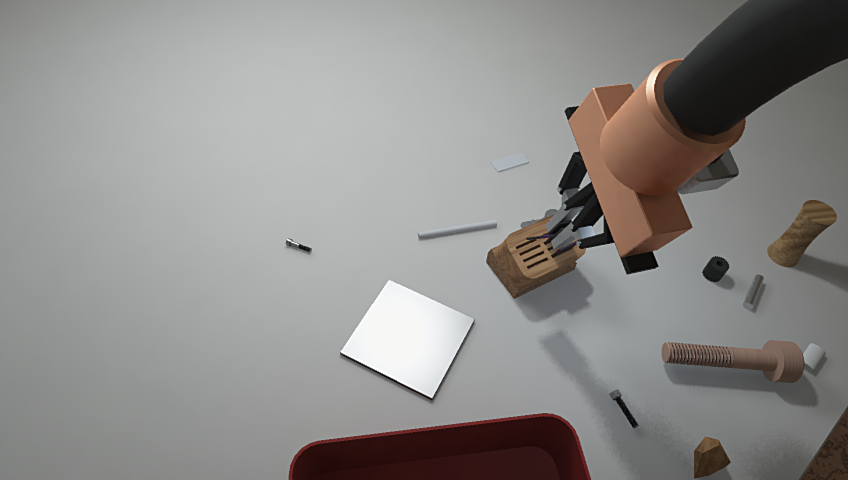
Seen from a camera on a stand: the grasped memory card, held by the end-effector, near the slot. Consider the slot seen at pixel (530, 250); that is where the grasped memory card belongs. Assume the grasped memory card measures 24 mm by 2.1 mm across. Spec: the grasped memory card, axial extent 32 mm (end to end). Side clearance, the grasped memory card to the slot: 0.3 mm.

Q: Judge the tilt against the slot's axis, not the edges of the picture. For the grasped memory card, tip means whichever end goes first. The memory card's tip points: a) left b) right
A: a
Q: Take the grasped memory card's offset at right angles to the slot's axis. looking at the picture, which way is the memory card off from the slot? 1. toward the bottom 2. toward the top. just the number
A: 1
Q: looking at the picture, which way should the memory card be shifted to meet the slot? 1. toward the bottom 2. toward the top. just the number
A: 2
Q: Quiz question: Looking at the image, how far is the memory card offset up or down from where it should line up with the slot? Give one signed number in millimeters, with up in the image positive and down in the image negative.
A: -3.6 mm
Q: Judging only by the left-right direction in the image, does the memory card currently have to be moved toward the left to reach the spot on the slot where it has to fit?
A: No
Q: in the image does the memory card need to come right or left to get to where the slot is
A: right
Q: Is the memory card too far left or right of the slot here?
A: left
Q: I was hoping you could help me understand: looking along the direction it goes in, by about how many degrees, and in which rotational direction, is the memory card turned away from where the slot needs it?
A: 13° clockwise
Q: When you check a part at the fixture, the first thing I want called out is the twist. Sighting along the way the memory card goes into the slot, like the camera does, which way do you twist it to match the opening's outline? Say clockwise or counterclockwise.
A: counterclockwise
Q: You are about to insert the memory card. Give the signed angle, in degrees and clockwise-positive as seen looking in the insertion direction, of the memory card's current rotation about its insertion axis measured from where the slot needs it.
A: +13°
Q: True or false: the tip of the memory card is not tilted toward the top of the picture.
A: False
